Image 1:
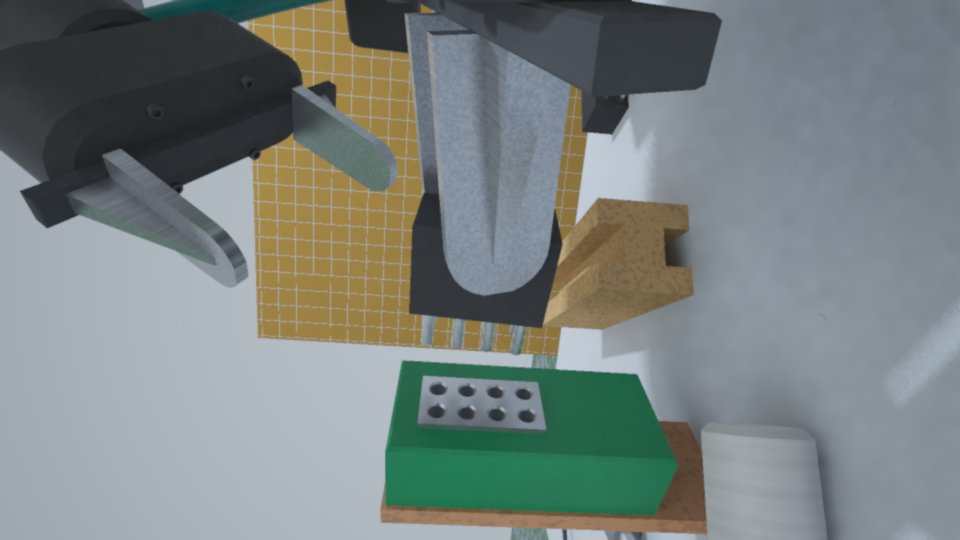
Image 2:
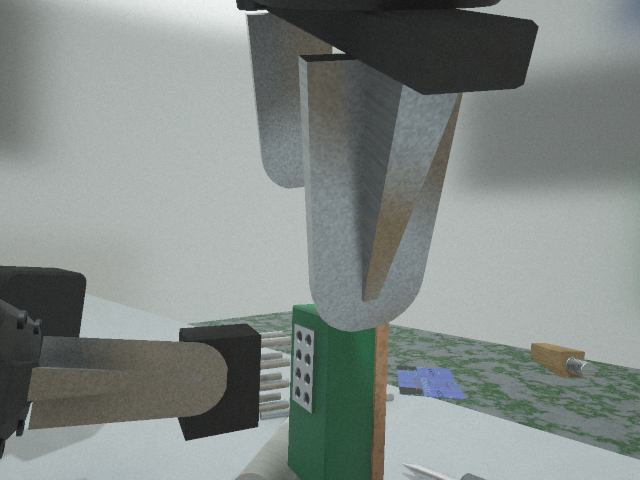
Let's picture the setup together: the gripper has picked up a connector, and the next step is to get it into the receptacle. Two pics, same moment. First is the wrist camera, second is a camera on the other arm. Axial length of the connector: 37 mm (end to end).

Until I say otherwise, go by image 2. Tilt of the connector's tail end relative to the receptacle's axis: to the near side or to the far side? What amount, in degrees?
far side, 4 degrees
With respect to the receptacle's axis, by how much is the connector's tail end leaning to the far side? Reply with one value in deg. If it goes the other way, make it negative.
4
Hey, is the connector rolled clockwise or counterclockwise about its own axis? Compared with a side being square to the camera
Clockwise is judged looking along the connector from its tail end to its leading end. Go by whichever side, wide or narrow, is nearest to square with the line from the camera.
clockwise
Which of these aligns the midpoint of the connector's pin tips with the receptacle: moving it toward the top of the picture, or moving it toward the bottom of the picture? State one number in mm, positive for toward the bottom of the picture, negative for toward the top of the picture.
0.1
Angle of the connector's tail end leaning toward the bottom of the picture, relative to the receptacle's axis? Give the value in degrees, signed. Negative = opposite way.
0
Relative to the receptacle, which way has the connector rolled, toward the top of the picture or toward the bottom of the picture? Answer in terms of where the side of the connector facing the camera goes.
down
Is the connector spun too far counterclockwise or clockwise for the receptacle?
Clockwise
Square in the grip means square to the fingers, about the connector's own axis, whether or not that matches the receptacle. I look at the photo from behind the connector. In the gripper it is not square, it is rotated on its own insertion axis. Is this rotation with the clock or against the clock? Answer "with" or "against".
with
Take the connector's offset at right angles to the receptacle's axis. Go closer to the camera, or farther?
Farther.
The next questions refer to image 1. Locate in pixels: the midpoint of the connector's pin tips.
(472, 336)
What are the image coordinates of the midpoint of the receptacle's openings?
(481, 401)
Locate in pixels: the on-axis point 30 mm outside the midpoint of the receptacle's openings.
(493, 311)
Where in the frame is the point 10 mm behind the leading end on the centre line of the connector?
(476, 308)
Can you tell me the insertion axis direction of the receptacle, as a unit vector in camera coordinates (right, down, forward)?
[-0.10, 0.86, 0.50]
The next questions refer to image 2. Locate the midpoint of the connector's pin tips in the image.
(284, 368)
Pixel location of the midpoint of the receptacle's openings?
(302, 366)
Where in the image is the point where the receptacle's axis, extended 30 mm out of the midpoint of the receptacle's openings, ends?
(233, 376)
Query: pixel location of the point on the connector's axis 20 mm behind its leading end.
(232, 375)
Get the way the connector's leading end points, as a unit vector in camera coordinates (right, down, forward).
[0.89, 0.01, 0.45]
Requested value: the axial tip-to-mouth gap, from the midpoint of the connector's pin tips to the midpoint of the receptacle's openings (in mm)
13.6 mm
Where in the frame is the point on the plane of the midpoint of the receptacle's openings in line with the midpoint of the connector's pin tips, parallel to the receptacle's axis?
(315, 364)
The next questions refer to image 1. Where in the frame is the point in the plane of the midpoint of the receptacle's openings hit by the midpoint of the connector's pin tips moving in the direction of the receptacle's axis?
(468, 373)
